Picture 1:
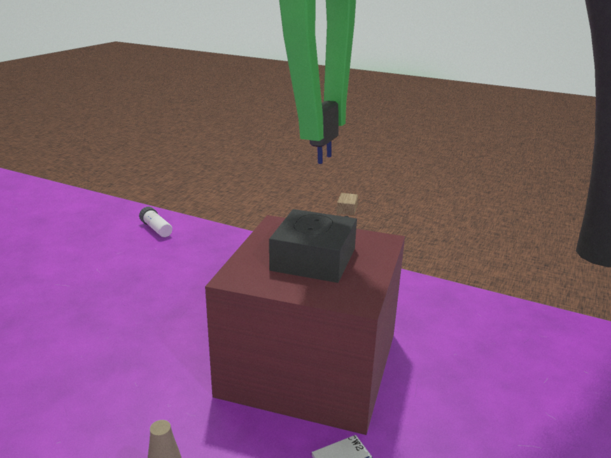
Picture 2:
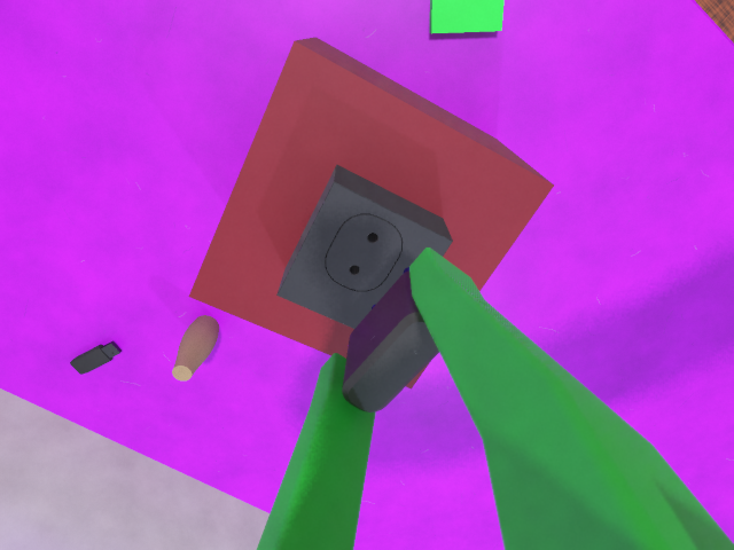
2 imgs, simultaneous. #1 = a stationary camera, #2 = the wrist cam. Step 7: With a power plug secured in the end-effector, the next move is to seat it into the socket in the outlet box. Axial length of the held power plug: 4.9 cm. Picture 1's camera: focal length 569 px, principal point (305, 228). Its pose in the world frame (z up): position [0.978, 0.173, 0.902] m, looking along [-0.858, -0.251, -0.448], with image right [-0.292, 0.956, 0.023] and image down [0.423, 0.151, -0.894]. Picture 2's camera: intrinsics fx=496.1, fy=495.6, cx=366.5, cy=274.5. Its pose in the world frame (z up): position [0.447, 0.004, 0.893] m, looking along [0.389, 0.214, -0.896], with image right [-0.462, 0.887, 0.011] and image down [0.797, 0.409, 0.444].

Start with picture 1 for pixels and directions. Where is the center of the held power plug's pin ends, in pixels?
(324, 160)

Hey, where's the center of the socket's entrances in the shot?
(313, 224)

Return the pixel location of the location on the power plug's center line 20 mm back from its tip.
(324, 138)

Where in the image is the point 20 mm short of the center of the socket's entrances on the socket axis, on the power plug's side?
(314, 203)

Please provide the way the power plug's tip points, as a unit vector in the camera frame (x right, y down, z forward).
[0.04, 0.90, 0.43]

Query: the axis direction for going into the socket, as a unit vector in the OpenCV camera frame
[-0.02, 0.89, 0.45]

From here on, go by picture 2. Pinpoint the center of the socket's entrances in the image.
(363, 254)

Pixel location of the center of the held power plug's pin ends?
(393, 290)

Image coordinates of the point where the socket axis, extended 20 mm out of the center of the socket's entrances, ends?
(363, 272)

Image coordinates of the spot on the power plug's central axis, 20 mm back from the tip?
(393, 317)

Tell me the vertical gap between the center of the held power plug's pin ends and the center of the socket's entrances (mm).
56.9

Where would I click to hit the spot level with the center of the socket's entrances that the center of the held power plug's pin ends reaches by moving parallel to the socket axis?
(385, 233)

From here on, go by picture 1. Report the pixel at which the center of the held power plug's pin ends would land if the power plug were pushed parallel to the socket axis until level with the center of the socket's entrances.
(322, 218)

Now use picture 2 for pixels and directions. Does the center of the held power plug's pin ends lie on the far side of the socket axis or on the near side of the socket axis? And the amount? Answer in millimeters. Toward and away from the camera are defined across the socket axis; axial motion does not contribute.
9.9 mm to the near side

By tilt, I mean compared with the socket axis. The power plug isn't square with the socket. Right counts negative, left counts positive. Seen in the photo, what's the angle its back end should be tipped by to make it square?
-3°

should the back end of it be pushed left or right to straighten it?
right

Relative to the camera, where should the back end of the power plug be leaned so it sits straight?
Away from the camera

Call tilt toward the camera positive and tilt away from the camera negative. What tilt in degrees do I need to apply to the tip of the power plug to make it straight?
+2°

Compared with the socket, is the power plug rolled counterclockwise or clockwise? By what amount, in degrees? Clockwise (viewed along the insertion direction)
9° clockwise

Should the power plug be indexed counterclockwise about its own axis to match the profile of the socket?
Yes
